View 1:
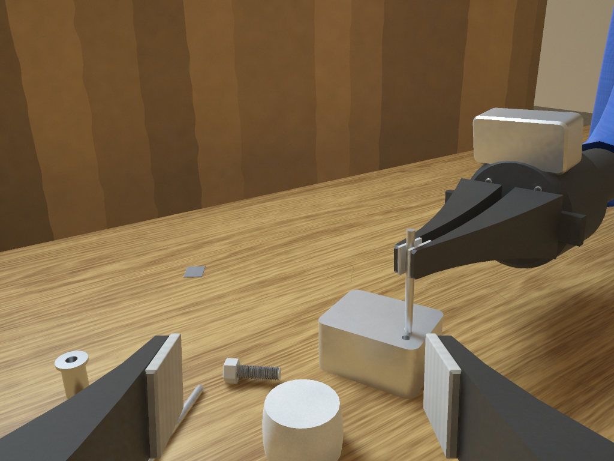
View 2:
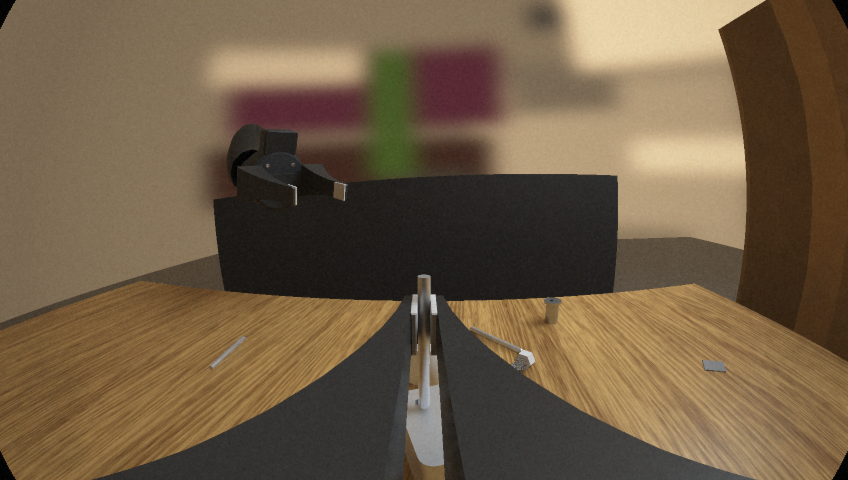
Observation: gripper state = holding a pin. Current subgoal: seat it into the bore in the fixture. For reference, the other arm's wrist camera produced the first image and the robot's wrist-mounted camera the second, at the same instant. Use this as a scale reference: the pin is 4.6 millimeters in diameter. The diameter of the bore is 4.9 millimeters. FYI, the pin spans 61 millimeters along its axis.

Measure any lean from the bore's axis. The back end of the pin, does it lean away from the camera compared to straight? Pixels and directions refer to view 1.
Yes

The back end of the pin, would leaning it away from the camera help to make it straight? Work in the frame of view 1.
No

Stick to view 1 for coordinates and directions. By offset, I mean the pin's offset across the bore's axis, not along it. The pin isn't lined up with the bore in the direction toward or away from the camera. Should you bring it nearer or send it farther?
Nearer

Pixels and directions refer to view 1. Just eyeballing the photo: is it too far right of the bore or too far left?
It's too far right.

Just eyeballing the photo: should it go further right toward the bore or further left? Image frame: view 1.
It should go further left.

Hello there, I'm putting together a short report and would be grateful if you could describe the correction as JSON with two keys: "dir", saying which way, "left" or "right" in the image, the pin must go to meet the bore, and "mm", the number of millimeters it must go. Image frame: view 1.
{"dir": "left", "mm": 1.3}

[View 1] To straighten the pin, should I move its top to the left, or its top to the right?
Top to the right

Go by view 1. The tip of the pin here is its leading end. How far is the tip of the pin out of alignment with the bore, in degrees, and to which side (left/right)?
2 degrees, right
